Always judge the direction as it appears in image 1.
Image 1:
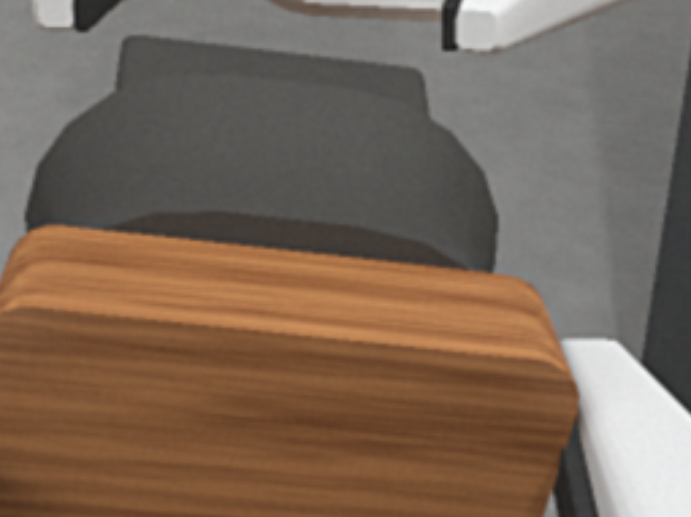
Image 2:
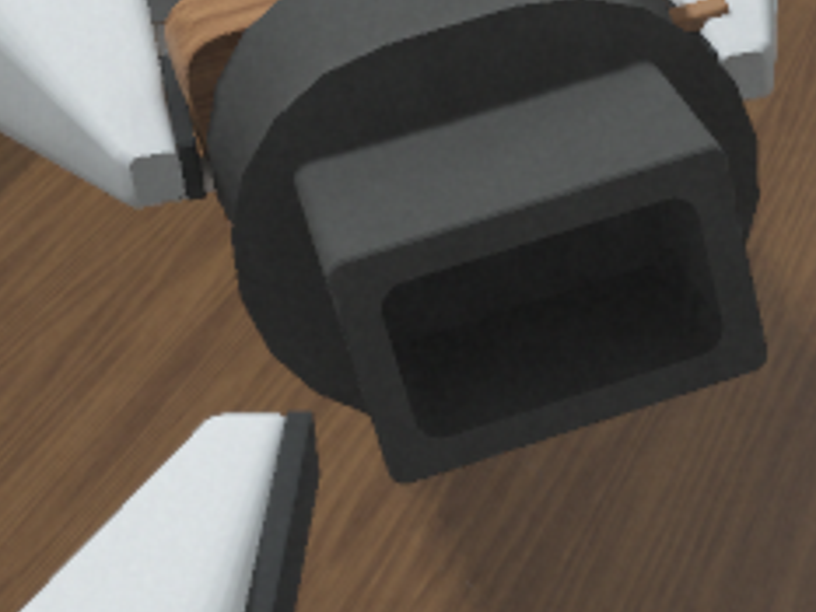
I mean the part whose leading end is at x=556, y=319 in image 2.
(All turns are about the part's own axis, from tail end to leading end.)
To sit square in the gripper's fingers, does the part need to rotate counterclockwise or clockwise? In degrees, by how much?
counterclockwise, 8°
